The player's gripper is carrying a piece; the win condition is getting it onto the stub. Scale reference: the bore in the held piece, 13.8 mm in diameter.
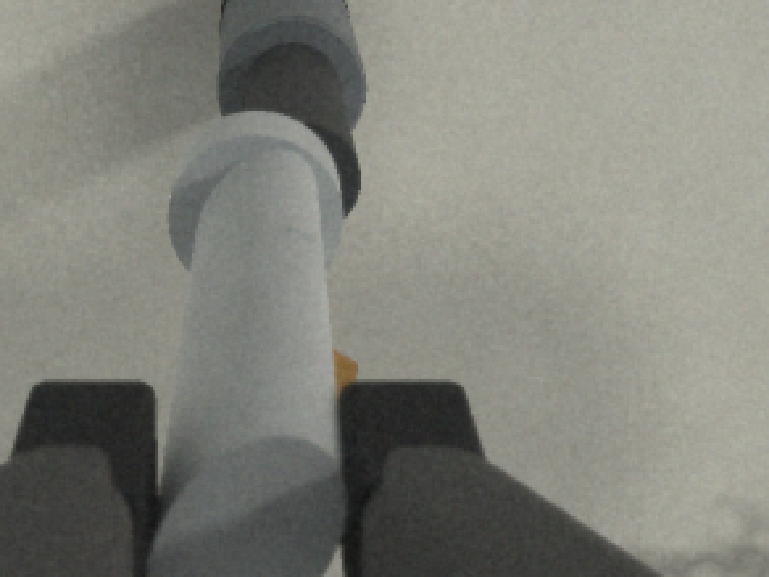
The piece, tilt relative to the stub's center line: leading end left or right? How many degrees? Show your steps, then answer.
Leading end at (256, 190)
50 mm back along its center line: (251, 377)
If it were straight, that would be at (259, 387)
The difference has a component of 8.1 px left
At about 12.36 px/mm, that's 8.1 / 12.36 = 0.7 mm
Its tail end leans asin(0.7 / 50) = 1° that way, so its leading end points right
Answer: right, 1°
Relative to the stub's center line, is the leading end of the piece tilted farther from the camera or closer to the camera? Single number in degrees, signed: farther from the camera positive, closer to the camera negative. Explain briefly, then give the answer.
Leading end at (256, 190)
50 mm back along its center line: (251, 377)
If it were straight, that would be at (259, 387)
The difference has a component of 10.7 px closer to the camera
At about 11.19 px/mm, that's 10.7 / 11.19 = 1.0 mm
Its tail end leans asin(1.0 / 50) = 1° that way, so its leading end points farther from the camera
Answer: 1
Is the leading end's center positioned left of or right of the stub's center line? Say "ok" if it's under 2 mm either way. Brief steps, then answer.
Leading end at (256, 190), stub at (301, 181)
Gap along the axis ≈ 0.4 mm
Pushed straight on, it lands at (256, 189)
Its miss has a component of 45.6 px left
Scale that way ≈ 8.93 px/mm
Offset = 45.6 / 8.93 = 5.1 mm
Answer: left
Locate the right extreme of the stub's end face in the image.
(360, 177)
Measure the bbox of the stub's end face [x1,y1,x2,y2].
[242, 124, 360, 236]
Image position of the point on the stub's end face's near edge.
(298, 124)
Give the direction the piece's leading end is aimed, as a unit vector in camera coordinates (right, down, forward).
[0.01, -0.33, 0.94]
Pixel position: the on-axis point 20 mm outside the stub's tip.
(308, 244)
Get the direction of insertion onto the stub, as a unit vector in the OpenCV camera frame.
[0.00, -0.35, 0.94]
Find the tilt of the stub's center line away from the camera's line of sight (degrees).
18°
